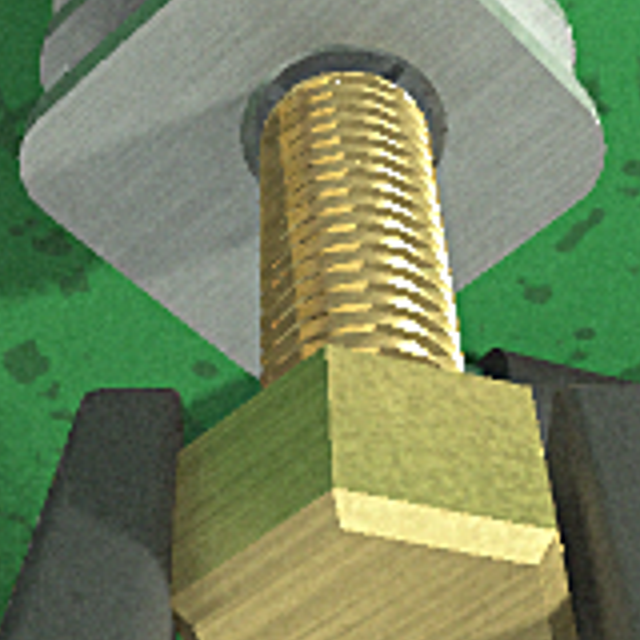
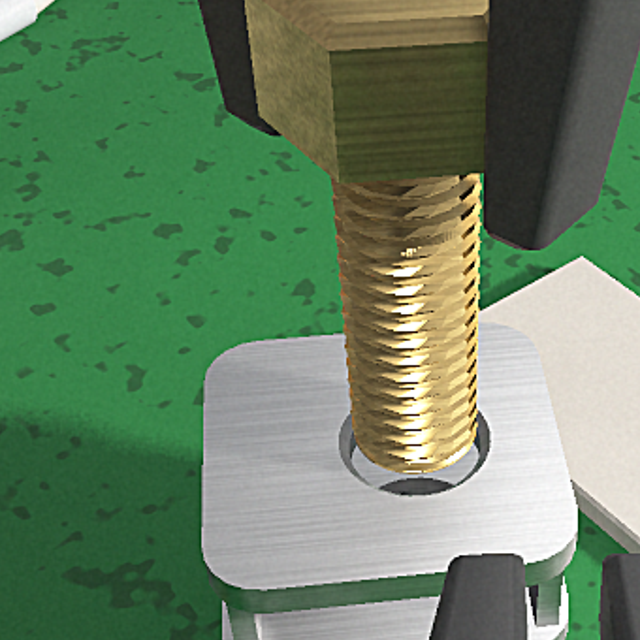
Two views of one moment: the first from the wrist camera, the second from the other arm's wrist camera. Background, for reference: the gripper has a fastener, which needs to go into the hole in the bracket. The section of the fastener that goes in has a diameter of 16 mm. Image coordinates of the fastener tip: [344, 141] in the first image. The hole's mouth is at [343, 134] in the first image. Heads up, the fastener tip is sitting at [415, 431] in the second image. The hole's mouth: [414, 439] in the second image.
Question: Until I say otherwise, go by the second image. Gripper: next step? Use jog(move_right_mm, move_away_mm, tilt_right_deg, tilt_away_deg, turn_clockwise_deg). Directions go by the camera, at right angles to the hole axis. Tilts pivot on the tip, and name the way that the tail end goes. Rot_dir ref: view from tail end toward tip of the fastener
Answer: jog(-0.1, -0.1, 0, 0, 0)
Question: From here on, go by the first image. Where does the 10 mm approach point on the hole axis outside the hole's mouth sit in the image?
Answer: [348, 194]
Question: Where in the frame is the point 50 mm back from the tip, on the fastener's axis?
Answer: [373, 526]
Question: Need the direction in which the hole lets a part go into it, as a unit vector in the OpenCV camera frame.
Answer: [0.00, -0.57, 0.82]
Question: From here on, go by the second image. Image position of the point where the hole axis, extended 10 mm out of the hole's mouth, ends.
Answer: [412, 382]
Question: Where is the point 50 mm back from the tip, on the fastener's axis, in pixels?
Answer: [402, 79]
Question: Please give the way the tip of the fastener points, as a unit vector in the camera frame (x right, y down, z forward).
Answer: [-0.01, 0.70, 0.72]
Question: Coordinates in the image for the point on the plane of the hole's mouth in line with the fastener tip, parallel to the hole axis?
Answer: [415, 438]
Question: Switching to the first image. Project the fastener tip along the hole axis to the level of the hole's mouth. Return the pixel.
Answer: [344, 133]
